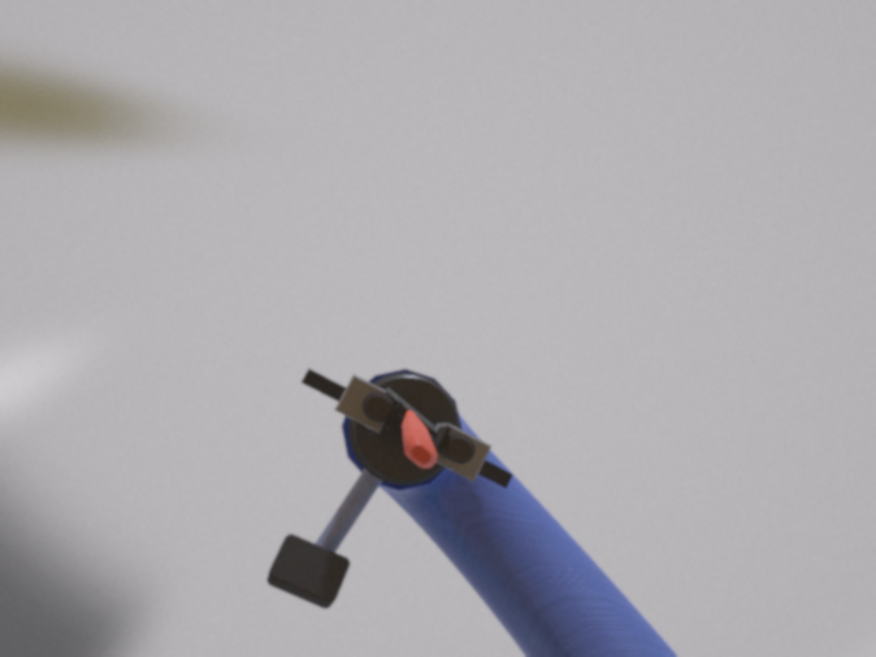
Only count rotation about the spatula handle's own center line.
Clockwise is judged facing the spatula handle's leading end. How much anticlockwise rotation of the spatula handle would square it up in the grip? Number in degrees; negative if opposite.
12
